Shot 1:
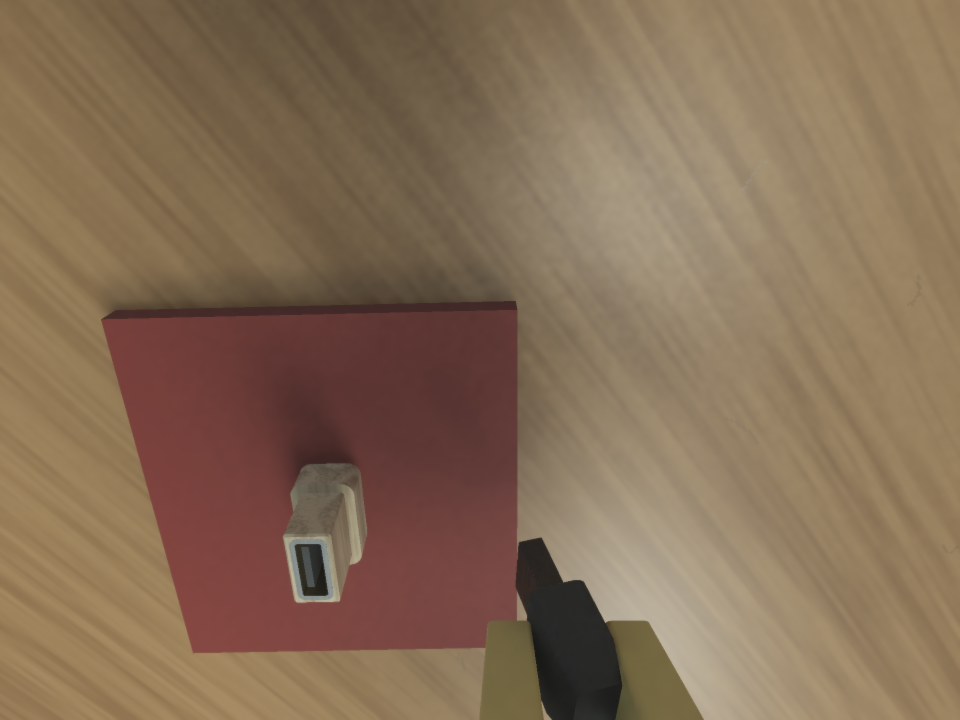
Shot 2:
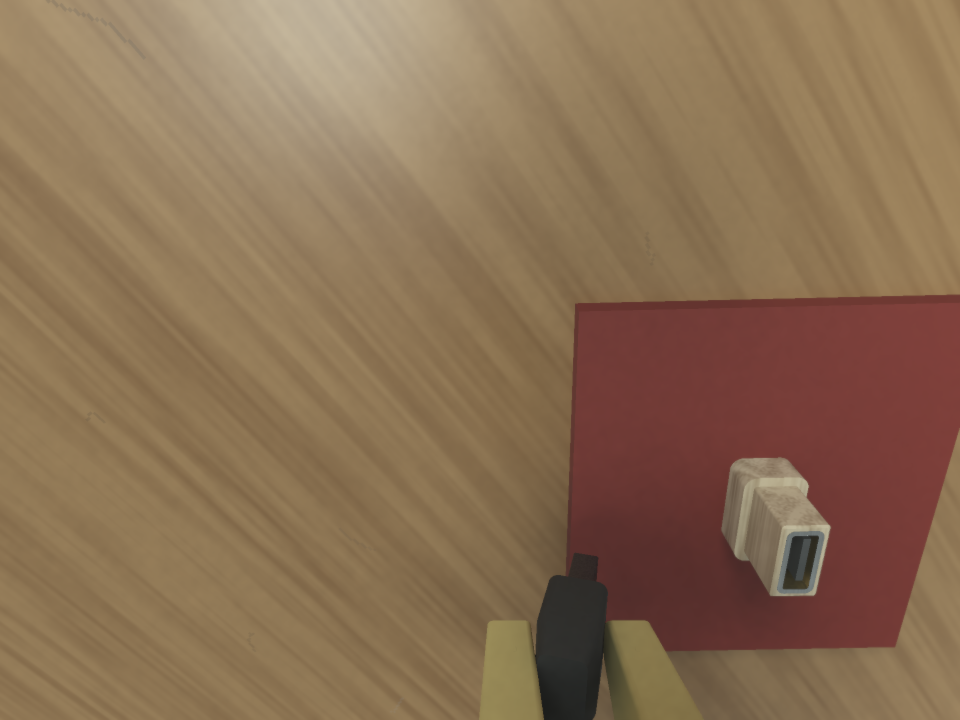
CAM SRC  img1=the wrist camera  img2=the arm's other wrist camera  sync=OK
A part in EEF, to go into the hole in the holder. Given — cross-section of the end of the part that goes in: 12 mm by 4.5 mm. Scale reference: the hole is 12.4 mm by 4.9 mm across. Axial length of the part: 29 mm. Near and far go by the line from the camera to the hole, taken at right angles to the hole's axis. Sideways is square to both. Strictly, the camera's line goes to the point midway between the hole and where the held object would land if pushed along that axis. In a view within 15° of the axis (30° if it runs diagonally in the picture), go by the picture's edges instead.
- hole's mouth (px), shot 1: (311, 570)
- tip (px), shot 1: (527, 561)
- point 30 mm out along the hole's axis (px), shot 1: (262, 717)
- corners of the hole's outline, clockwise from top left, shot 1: (294, 544), (320, 543), (328, 595), (303, 595)
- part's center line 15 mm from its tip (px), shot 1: (559, 631)
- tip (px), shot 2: (584, 582)
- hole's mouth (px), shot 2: (800, 562)
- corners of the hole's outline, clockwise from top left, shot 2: (792, 535), (819, 535), (807, 589), (781, 589)
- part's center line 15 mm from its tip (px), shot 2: (573, 633)
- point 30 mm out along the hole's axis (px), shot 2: (899, 704)
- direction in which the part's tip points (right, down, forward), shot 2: [0.27, -0.23, 0.93]
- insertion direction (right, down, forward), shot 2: [0.00, -0.37, 0.93]
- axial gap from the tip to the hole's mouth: 1 mm
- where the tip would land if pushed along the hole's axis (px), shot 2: (583, 577)
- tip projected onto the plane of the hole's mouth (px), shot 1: (527, 556)

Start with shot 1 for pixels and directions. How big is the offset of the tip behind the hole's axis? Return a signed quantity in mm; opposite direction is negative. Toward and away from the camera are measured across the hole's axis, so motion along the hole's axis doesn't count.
-9

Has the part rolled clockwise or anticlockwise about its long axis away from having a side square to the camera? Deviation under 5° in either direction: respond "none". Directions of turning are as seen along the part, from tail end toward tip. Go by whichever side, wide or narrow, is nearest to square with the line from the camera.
clockwise

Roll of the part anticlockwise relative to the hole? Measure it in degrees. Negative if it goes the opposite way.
-1

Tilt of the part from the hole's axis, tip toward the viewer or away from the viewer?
toward

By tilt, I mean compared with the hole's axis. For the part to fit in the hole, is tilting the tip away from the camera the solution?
Yes

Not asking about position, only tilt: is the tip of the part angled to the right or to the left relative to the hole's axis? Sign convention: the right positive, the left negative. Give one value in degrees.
-17

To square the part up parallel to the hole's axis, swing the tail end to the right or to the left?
left
